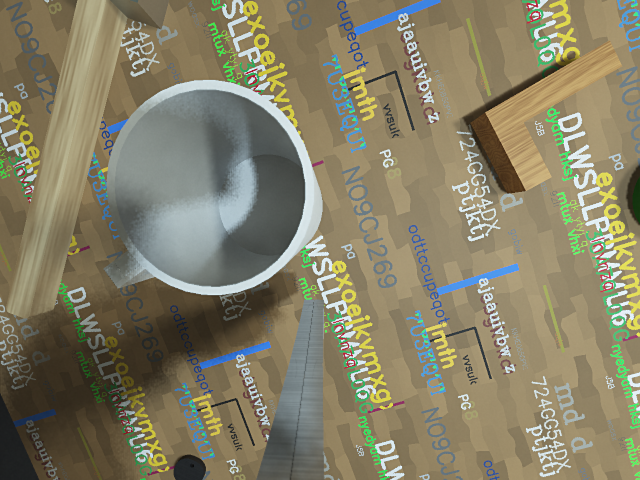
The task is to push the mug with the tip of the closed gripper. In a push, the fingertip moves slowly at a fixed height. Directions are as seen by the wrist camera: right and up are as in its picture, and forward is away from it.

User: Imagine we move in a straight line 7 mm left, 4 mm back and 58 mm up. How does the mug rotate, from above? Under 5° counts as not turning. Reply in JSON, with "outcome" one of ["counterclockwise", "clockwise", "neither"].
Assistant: {"outcome": "counterclockwise"}

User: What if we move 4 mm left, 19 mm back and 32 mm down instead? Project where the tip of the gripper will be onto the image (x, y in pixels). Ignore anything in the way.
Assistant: (306, 376)

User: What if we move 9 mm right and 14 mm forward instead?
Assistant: (328, 303)

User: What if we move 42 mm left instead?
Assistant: (248, 308)
